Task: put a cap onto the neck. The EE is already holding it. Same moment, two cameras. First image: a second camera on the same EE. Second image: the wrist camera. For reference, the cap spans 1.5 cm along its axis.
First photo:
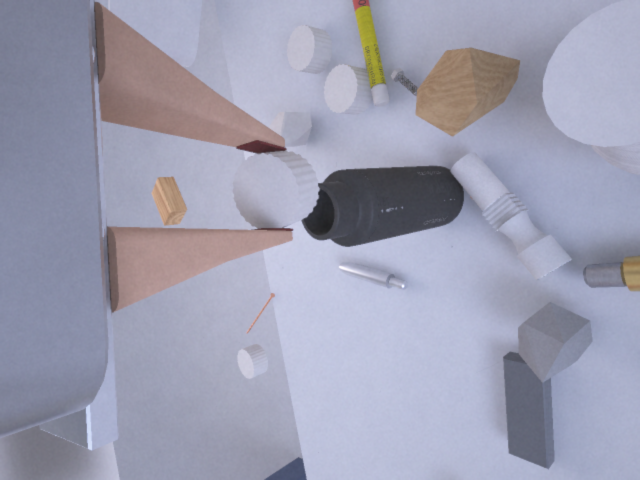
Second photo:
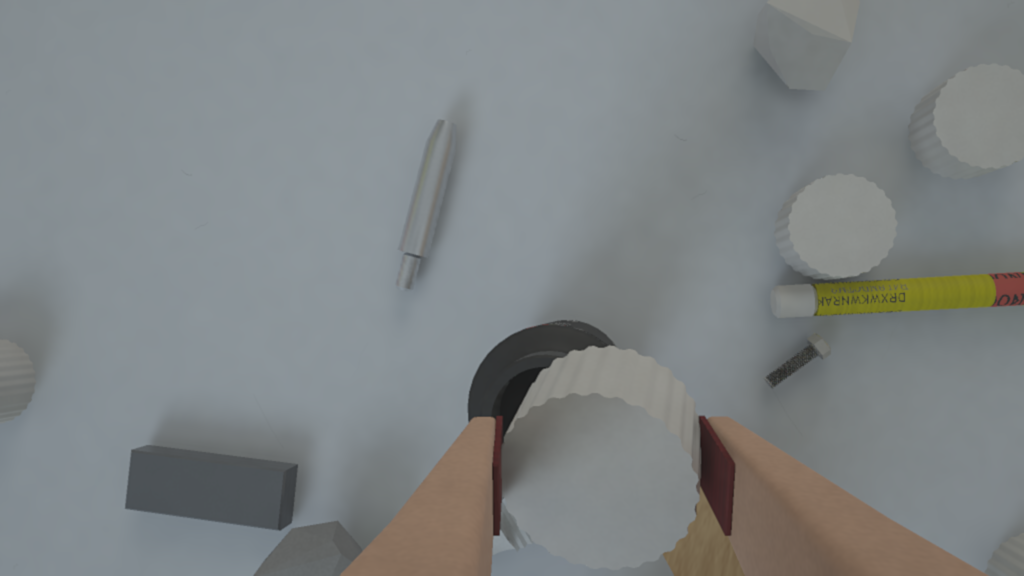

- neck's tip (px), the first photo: (317, 212)
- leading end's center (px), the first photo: (286, 187)
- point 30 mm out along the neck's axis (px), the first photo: (254, 220)
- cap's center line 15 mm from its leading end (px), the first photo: (265, 193)
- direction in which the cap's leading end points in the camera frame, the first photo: [0.44, -0.23, 0.87]
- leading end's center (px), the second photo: (609, 427)
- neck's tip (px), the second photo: (544, 421)
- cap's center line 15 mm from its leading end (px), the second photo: (595, 482)
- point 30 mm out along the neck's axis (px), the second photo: (527, 456)
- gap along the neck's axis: 12.6 mm
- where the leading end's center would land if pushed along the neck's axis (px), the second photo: (609, 415)
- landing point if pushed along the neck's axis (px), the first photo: (311, 185)
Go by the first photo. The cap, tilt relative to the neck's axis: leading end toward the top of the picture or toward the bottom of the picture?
up
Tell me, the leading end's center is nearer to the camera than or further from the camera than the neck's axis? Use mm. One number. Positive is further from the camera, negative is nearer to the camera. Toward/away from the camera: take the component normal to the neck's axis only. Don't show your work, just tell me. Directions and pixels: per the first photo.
2.2
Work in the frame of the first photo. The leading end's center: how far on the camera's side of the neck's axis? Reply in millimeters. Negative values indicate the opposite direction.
-2.2
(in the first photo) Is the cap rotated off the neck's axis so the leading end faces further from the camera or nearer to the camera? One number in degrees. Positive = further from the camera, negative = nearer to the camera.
21
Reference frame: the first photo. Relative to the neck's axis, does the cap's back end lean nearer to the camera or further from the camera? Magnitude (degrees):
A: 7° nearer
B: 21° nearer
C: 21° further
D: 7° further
B
